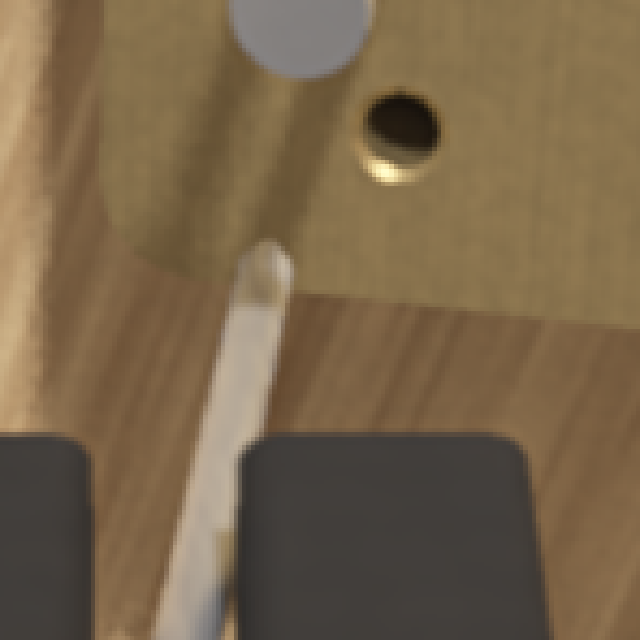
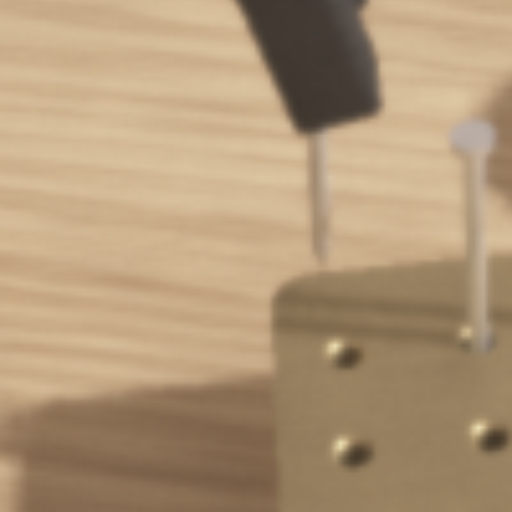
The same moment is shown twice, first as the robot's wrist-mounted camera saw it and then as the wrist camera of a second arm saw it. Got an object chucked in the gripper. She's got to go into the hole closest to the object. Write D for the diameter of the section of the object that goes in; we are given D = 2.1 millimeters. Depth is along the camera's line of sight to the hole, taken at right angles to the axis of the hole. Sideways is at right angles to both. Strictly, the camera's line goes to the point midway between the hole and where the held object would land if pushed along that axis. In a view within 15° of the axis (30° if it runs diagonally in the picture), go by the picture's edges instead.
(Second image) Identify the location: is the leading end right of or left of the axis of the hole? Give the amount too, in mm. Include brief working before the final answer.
Leading end at (322, 266), hole at (346, 354)
Gap along the axis ≈ 8.6 mm
Pushed straight in, it lands at (326, 331)
Its miss has a component of 18.6 px left
Scale that way ≈ 9.91 px/mm
Offset = 18.6 / 9.91 = 1.9 mm
So: Left, 1.9 mm
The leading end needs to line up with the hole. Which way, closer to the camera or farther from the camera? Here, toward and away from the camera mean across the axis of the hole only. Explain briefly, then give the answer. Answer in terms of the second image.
The second image: leading end at (322, 266), hole at (346, 354)
The first image: leading end at (270, 243), hole at (399, 134)
Let g be the gap along the axis, d the offset away from the second image's camera, and s the offset to the right in the second image
s ≈ -1.9 mm
In the second image it looks 8.7 mm out along the axis: 0.73 g + 0.68 d = 8.7
In the first image it looks -2.8 mm across the axis (right is positive): -0.94 d - 0.33 s = -2.8
Solving: g = 8.5 mm, d = 3.6 mm
So: Closer
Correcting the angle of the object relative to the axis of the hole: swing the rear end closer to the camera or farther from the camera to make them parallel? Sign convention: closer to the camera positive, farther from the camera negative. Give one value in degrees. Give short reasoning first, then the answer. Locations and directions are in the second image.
If it were straight, the object would be seen about 48° from end-on
It's seen about 42° from end-on
Its rear end leans 48 - 42 = 6° closer to the camera, so its leading end points farther from the camera
So: -6
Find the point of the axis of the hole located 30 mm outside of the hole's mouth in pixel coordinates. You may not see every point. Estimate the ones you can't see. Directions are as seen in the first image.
(261, 435)
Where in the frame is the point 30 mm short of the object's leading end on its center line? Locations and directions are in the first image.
(198, 588)
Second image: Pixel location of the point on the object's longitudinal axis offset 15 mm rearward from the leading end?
(317, 160)
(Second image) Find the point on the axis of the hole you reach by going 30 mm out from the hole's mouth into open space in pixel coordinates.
(332, 119)
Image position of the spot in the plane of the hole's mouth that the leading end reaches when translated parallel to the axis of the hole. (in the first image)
(309, 168)
